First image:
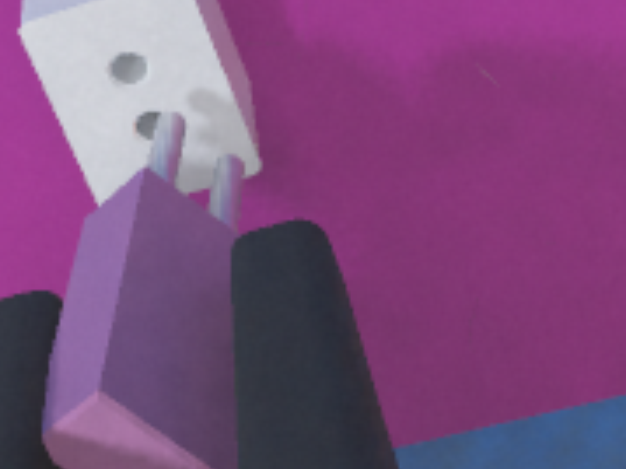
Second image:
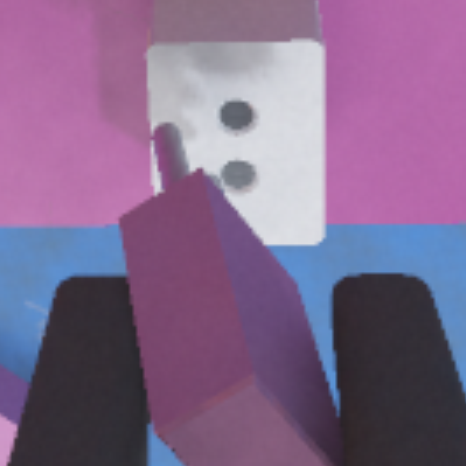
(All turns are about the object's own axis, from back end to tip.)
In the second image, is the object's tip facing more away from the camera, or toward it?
Away
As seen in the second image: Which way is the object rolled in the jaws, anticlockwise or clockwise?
Anticlockwise
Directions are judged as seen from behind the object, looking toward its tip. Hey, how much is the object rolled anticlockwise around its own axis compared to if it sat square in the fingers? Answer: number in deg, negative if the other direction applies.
31
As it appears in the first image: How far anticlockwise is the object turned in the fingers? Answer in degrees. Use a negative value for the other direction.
31
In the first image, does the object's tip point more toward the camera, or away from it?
Away
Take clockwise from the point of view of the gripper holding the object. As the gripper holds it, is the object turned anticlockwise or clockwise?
Anticlockwise
